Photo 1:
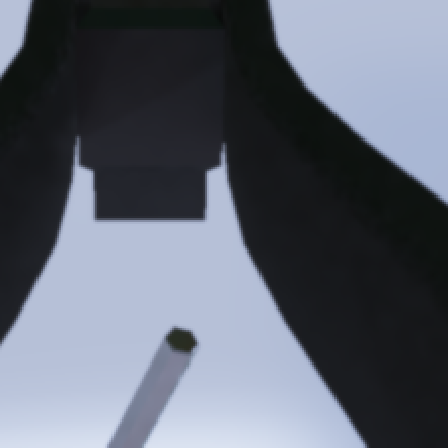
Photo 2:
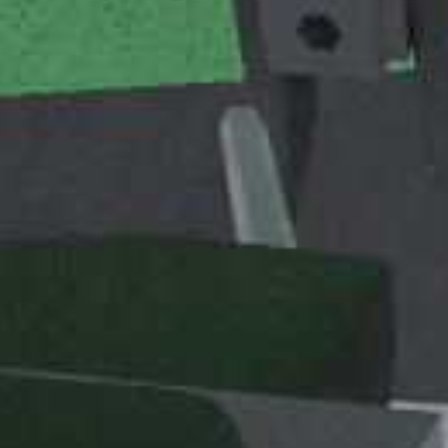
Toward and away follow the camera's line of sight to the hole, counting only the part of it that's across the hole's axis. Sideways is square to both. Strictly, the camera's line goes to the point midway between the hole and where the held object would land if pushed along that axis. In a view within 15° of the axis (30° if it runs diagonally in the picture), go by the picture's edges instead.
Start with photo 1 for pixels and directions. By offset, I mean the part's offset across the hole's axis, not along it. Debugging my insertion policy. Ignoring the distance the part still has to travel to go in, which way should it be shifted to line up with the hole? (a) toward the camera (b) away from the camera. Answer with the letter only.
b
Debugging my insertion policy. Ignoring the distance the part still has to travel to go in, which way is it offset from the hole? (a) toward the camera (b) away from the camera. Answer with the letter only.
a
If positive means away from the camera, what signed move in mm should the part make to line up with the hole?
+1 mm
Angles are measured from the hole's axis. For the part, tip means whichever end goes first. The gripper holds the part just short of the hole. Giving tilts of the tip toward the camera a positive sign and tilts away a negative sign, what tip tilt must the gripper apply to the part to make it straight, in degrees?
-17.4°
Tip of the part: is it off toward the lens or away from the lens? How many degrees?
Toward the lens, 17.4°
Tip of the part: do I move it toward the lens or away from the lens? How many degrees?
Away from the lens, 17.4°
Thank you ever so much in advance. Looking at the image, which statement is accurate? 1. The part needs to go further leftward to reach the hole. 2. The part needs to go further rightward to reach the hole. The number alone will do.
1
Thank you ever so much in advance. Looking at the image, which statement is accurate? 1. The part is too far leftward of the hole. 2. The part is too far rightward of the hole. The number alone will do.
2
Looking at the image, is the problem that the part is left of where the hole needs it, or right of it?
It's right of it.
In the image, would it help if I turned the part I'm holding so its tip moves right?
No
